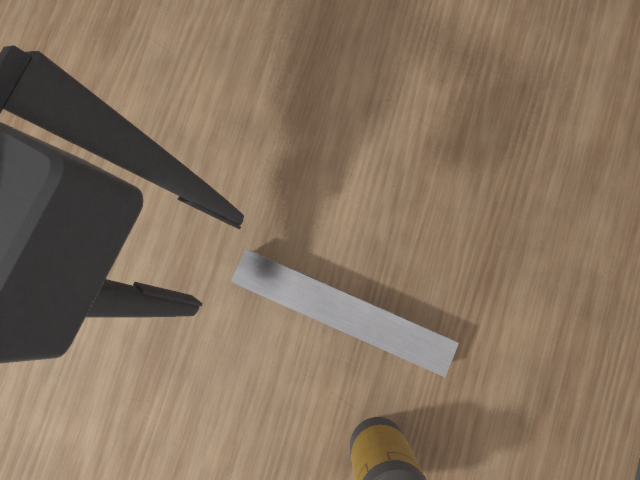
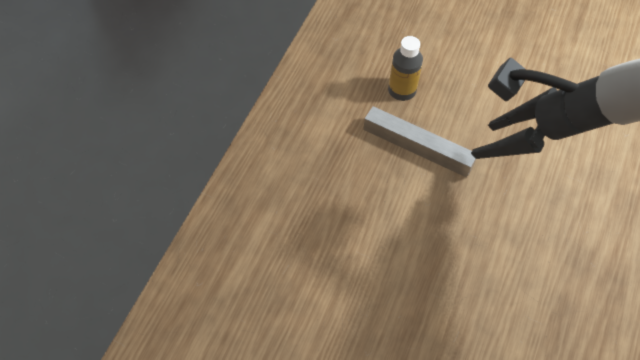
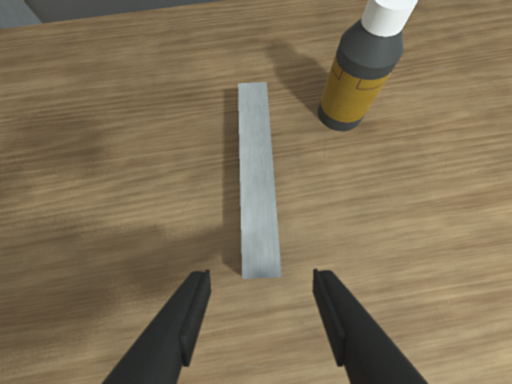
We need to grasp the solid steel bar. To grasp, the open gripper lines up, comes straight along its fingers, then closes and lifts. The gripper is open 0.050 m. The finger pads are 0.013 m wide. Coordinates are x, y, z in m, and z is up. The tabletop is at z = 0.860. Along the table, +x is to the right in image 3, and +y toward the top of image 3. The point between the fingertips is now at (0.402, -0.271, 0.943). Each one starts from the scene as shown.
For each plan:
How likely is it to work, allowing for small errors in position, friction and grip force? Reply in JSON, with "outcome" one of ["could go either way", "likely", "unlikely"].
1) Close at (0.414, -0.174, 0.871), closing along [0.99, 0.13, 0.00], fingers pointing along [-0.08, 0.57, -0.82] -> {"outcome": "unlikely"}
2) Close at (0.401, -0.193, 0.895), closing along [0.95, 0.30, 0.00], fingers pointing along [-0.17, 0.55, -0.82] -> {"outcome": "unlikely"}
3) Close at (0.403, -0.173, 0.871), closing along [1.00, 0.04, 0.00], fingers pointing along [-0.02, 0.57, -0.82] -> {"outcome": "likely"}
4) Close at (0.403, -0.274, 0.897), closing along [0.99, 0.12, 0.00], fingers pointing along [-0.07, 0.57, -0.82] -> {"outcome": "unlikely"}
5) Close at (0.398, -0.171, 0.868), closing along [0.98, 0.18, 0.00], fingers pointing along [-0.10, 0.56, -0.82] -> {"outcome": "likely"}
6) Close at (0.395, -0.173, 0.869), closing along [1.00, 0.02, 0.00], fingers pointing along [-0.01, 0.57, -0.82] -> {"outcome": "likely"}
